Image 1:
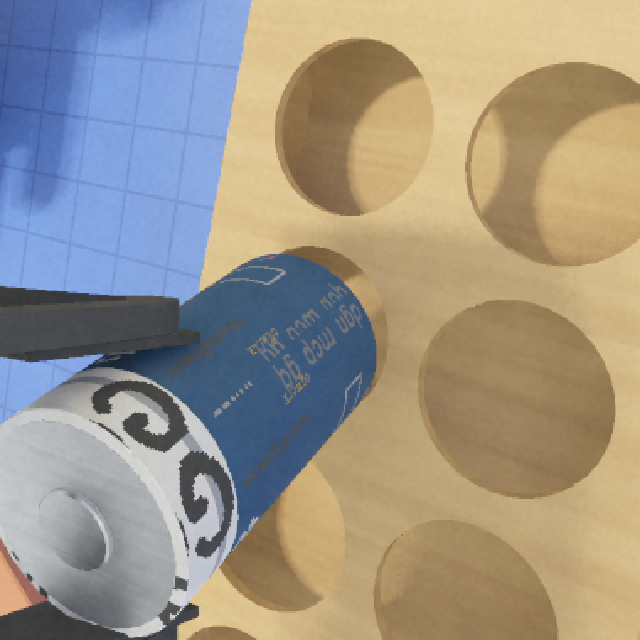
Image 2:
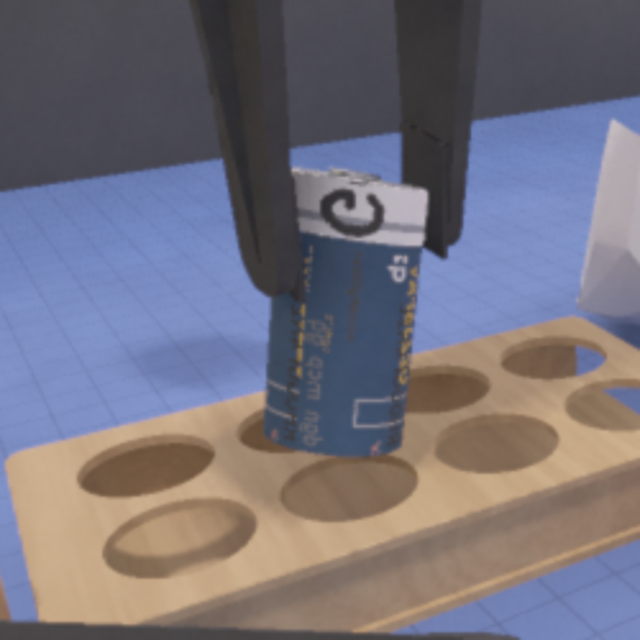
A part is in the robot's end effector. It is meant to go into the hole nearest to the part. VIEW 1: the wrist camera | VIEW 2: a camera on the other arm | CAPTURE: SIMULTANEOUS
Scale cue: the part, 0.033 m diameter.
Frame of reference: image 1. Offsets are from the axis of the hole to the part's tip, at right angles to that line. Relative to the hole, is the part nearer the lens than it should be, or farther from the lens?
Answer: Nearer
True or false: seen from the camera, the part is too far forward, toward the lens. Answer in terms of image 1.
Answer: True
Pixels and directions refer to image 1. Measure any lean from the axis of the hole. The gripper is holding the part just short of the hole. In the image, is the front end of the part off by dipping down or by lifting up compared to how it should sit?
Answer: up
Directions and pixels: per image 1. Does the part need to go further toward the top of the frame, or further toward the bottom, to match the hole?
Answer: Further toward the top
